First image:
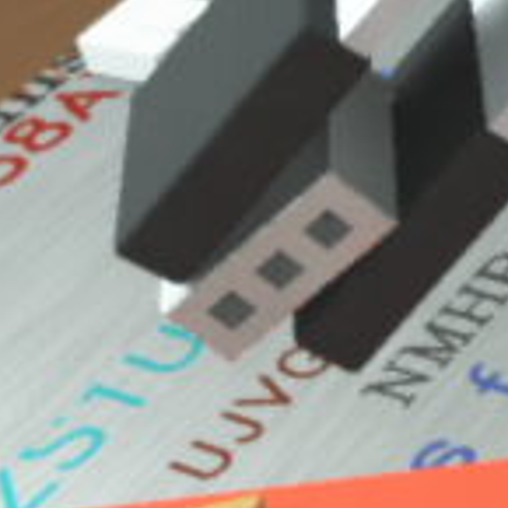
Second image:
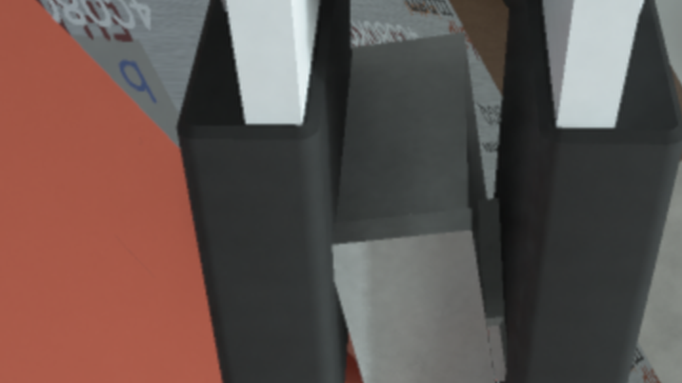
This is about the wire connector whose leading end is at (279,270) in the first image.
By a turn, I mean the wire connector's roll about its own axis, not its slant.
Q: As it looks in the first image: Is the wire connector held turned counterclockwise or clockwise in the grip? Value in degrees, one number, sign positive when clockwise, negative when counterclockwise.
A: 9
